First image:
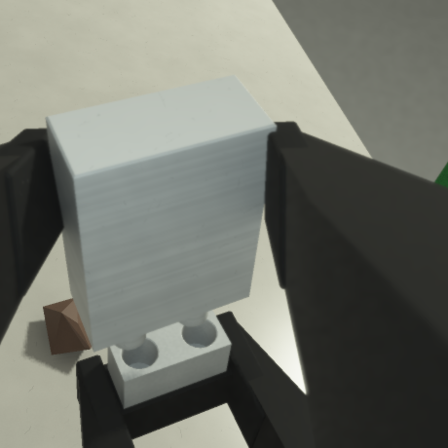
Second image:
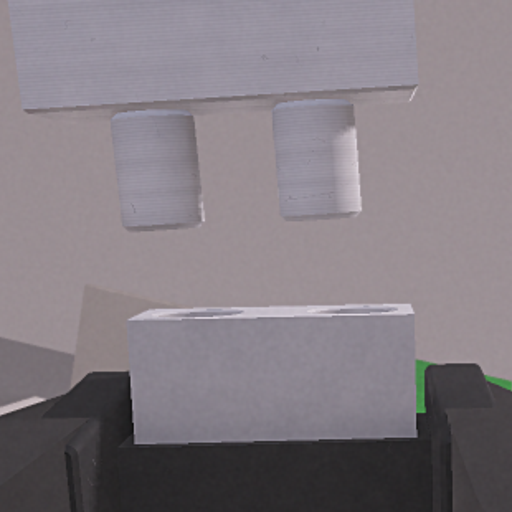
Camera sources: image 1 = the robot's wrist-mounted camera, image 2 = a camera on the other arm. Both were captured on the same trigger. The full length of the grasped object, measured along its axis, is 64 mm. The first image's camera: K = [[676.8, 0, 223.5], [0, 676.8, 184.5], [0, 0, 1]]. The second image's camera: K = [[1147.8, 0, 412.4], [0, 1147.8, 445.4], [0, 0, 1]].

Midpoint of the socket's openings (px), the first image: [169, 342]
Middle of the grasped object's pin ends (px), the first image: [160, 324]
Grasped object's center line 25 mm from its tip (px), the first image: [161, 259]
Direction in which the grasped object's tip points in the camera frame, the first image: [-0.07, 0.71, 0.70]
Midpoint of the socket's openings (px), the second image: [276, 311]
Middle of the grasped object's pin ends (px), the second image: [243, 224]
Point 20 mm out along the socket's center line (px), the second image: [267, 116]
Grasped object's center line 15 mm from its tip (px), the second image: [228, 74]
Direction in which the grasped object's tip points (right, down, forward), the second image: [0.06, 0.97, 0.22]
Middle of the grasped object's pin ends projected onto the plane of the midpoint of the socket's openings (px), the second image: [247, 312]
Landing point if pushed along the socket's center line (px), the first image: [158, 346]
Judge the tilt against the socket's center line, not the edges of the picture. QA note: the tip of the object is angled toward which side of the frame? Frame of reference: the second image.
Right
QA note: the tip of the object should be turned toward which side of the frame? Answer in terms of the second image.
Left
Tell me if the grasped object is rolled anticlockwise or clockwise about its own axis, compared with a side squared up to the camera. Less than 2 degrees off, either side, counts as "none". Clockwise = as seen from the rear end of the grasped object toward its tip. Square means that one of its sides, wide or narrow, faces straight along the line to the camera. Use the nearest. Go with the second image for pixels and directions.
Clockwise
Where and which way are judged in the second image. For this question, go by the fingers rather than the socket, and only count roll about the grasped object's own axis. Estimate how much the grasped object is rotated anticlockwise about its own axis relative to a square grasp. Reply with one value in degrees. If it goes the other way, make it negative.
24
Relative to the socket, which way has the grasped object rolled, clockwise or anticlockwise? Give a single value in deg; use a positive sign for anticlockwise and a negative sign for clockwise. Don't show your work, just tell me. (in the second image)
0
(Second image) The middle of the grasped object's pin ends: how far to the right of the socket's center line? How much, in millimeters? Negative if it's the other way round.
-3.0
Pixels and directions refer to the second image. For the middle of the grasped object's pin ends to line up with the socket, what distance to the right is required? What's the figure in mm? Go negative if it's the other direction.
3.0
